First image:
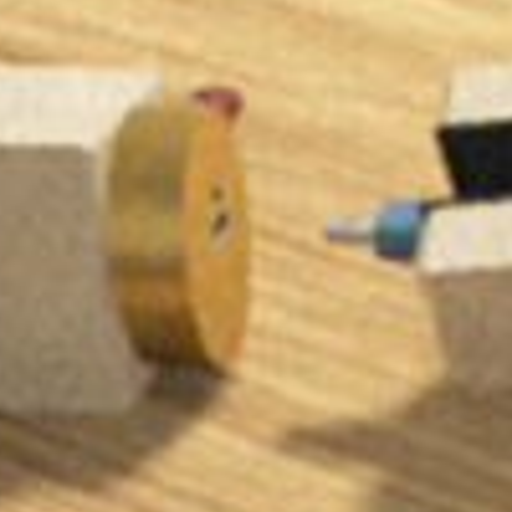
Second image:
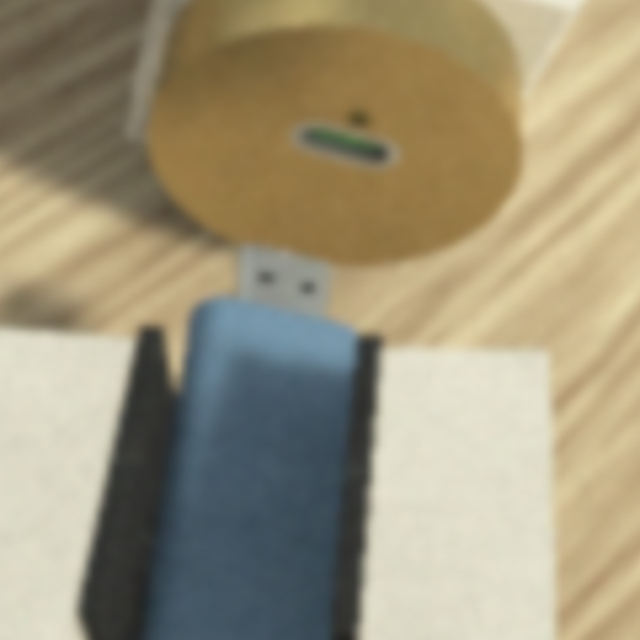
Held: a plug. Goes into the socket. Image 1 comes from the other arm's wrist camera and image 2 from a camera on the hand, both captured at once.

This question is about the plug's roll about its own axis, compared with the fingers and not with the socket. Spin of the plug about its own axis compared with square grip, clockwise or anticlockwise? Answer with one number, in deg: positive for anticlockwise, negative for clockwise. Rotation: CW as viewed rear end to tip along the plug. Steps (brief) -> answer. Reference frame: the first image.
Across its tip, its midline runs from [327, 219] to [329, 237]
Square in the fingers, that would run from [327, 220] to [330, 235]
So it's rolled about 20° clockwise
=> -20
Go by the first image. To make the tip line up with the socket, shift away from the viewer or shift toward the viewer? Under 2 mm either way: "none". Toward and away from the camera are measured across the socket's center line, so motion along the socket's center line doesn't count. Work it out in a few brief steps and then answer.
The first image: tip at [328, 228], socket at [219, 224]
The second image: tip at [286, 259], socket at [345, 145]
Let g be the gap along the axis, d the offset away from the first image's camera, and s the offset downward in the first image
s ≈ 0.1 mm
In the first image it looks 14.0 mm out along the axis: 0.97 g + 0.24 d = 14.0
In the second image it looks -4.2 mm across the axis (right is positive): 0.84 d - 0.55 s = -4.2
Solving: g = 15.7 mm, d = -4.9 mm
=> away
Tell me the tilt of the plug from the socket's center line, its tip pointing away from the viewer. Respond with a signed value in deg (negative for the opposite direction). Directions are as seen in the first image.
0
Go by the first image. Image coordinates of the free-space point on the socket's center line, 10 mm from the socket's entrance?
[293, 226]
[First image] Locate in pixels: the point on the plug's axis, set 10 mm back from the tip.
[403, 229]
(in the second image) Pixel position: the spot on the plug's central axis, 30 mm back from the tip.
[252, 572]
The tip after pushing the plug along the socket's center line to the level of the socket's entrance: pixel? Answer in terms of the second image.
[301, 123]
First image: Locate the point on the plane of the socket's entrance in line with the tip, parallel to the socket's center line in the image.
[209, 225]
